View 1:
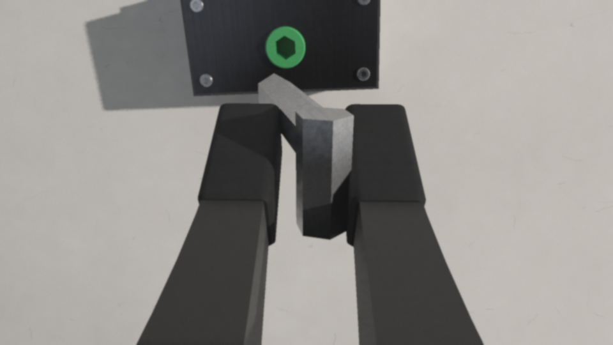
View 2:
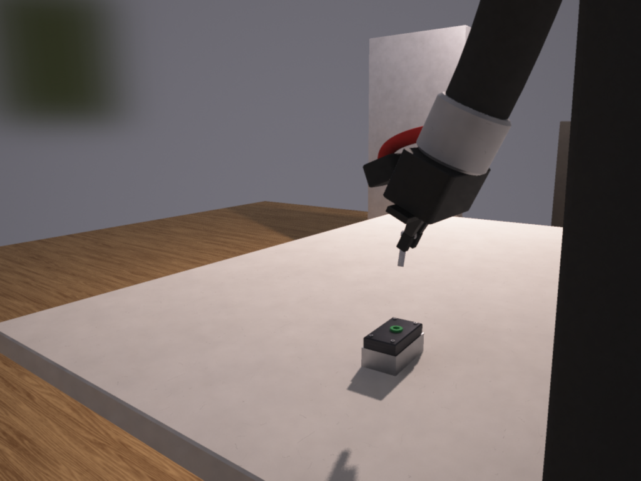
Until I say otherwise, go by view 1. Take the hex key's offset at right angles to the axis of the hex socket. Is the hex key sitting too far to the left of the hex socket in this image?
No
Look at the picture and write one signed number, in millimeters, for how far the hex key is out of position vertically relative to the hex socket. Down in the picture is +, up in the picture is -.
+2.1 mm
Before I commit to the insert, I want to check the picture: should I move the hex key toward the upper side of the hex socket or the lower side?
Move it toward the upper side in the picture.
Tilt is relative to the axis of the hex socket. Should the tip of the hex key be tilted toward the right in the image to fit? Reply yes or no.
yes
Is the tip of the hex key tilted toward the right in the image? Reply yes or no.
no
